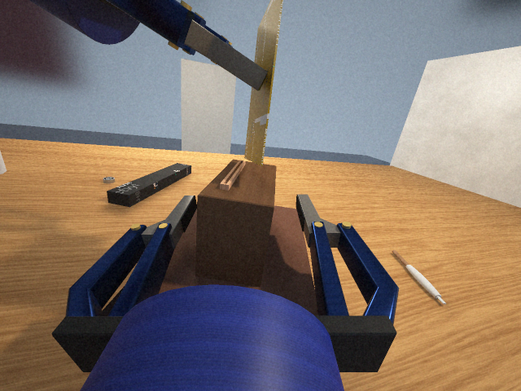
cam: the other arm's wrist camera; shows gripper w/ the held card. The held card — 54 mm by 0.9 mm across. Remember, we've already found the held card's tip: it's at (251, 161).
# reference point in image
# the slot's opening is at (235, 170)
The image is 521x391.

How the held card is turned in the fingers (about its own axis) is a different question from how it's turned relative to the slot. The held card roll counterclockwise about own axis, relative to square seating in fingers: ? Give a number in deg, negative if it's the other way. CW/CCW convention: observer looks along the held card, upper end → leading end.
17

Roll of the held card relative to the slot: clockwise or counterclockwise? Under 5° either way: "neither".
Counterclockwise

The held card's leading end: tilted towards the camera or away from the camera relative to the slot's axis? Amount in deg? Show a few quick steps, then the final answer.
If it were straight, the held card would be seen about 77° from end-on
It's seen about 86° from end-on
Its upper end leans 86 - 77 = 9° away from the camera, so its leading end points towards the camera
So: Towards, 9°

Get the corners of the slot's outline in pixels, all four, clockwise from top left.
(241, 160), (243, 161), (226, 183), (223, 182)

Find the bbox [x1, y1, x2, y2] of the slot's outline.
[223, 160, 243, 183]

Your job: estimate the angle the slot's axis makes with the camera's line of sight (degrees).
74°

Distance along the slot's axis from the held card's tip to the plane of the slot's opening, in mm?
5.9 mm

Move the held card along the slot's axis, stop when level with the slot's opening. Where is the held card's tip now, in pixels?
(250, 170)
